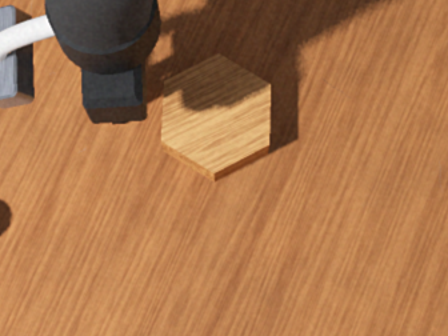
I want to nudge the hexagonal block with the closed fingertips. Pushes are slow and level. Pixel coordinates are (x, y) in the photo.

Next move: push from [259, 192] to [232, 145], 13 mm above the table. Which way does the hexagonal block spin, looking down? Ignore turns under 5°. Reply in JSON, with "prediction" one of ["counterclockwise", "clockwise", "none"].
{"prediction": "none"}
